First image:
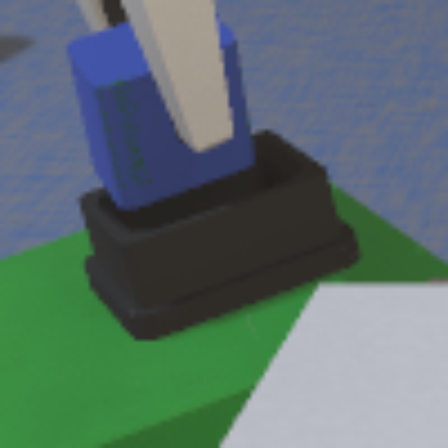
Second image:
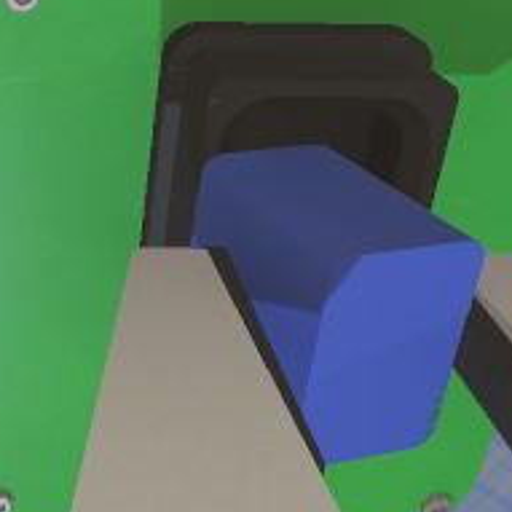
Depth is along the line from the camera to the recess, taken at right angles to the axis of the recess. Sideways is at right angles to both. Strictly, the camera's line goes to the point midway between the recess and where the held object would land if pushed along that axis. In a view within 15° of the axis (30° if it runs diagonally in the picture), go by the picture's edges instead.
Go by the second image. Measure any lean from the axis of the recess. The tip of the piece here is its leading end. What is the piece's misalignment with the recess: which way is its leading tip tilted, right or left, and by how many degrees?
Left, 12 degrees
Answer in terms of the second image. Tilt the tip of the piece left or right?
Right
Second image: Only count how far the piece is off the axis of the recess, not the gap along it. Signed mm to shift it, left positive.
-6.1 mm
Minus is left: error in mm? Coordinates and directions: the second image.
-6.1 mm
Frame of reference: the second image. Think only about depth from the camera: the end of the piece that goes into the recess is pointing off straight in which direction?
Toward the camera
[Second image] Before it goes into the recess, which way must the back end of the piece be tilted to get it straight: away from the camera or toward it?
The back end must be tilted 10° toward the camera.
